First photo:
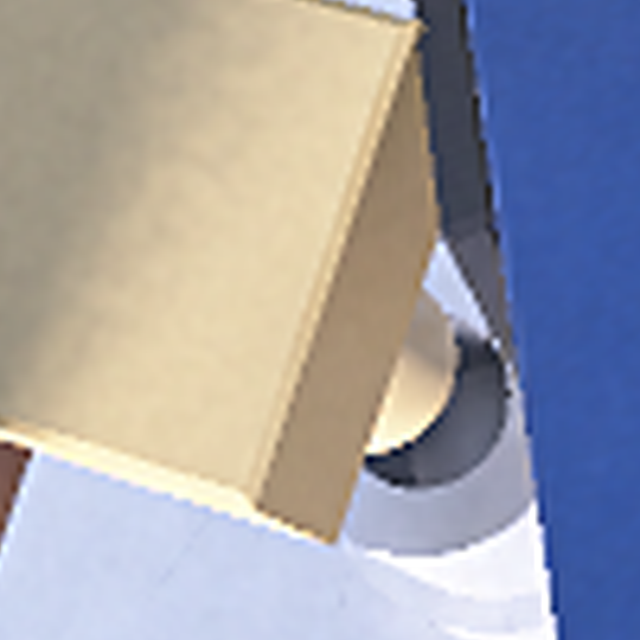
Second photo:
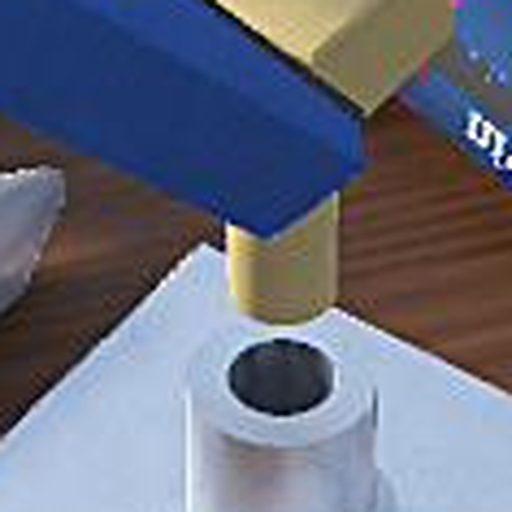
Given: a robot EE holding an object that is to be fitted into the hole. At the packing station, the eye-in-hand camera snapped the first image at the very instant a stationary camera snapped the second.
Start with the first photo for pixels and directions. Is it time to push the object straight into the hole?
Yes. It's lined up and straight, so guide it straight in.
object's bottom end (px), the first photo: (366, 361)
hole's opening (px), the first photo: (421, 399)
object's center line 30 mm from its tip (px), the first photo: (170, 236)
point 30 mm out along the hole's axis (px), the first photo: (249, 282)
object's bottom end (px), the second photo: (282, 288)
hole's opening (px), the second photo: (281, 377)
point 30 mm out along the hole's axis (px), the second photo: (284, 121)
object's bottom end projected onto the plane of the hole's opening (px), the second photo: (282, 377)
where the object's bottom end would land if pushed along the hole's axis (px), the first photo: (421, 398)
